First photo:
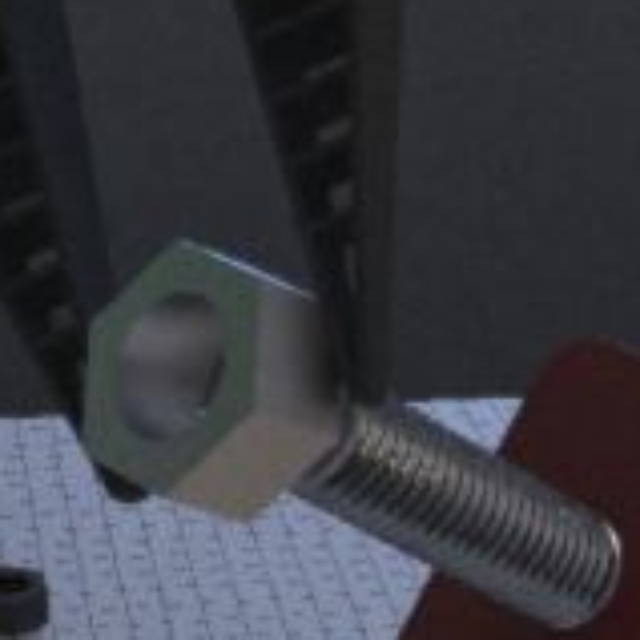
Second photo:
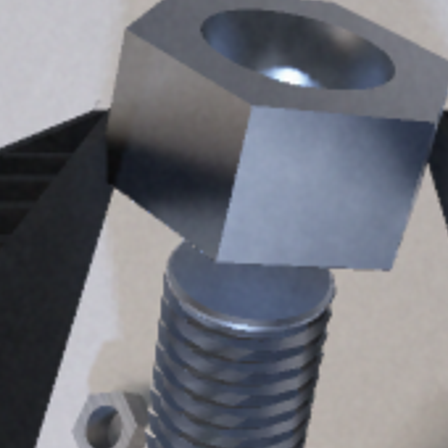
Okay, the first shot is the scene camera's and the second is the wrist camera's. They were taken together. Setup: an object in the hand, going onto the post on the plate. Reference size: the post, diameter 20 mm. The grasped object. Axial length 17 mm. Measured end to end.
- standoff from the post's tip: 10.8 mm
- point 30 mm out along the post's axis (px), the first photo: (165, 346)
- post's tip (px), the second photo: (251, 270)
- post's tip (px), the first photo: (303, 422)
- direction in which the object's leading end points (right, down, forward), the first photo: [0.60, 0.30, 0.75]
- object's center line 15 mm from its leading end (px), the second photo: (294, 64)
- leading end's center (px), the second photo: (264, 189)
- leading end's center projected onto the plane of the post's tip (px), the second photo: (251, 269)
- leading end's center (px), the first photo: (255, 396)
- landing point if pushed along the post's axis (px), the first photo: (303, 423)

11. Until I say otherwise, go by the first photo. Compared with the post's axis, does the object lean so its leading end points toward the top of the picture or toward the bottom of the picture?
up

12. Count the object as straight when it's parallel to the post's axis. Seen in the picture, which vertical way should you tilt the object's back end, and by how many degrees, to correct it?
Up, 7°
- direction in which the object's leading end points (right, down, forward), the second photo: [-0.21, 0.90, 0.38]

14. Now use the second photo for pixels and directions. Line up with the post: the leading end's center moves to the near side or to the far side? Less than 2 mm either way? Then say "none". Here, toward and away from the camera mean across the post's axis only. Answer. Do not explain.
none
